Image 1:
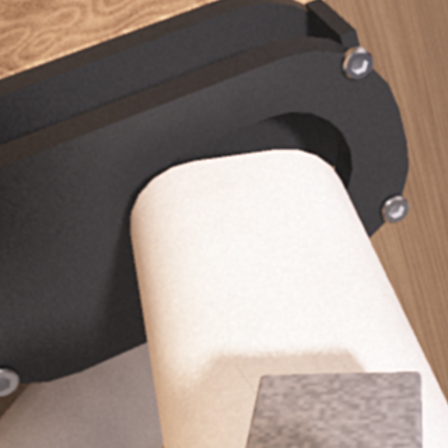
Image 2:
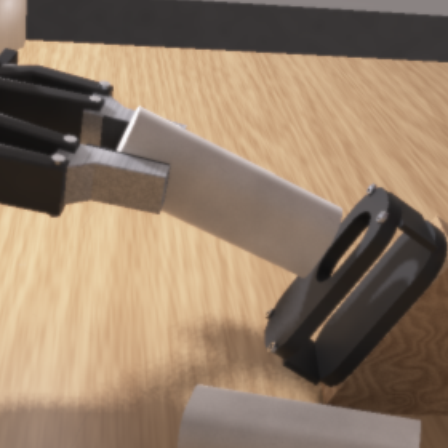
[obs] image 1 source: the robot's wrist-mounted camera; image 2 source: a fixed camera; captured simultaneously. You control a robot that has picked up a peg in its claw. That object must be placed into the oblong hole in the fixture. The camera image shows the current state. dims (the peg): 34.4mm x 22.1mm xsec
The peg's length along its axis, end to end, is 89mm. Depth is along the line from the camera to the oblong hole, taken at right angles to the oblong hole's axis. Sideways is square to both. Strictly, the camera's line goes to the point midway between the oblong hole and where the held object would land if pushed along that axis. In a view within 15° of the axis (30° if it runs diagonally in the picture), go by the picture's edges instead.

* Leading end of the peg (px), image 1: (240, 215)
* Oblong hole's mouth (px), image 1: (253, 190)
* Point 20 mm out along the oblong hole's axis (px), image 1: (292, 248)
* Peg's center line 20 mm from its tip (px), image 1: (262, 287)
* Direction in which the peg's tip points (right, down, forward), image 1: [-0.30, -0.49, 0.82]
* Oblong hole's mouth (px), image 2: (343, 246)
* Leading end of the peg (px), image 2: (320, 242)
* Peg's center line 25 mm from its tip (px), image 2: (267, 216)
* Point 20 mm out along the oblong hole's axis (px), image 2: (304, 220)
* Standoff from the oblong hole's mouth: 7.9 mm
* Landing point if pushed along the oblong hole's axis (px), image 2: (336, 253)
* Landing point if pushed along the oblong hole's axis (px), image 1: (226, 193)

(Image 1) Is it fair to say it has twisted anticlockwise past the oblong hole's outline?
No

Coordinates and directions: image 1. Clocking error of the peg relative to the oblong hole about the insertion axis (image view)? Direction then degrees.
CW 11.9 deg

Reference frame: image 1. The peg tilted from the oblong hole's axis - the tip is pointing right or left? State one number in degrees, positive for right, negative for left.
7.9

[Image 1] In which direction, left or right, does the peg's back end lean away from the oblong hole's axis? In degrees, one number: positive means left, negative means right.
7.9

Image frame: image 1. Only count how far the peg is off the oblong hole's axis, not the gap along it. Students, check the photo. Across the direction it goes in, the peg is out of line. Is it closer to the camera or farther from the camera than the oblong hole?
Closer

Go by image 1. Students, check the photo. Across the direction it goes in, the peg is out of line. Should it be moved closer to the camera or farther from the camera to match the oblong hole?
Farther
